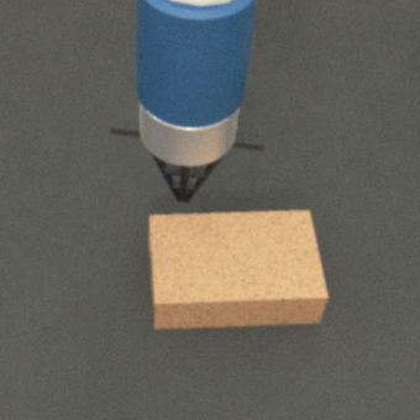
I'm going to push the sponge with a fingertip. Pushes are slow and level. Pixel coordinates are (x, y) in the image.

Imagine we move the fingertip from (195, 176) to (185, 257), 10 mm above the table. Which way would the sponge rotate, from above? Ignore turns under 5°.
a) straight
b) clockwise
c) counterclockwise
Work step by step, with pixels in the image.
In the image, it goes mostly down.
The center of mass is at (233, 268). Projected to the push's height, it's at (232, 272).
The push's line passes left of the center of mass.
Pushing down, left of the center of mass, turns it counterclockwise.
Answer: c
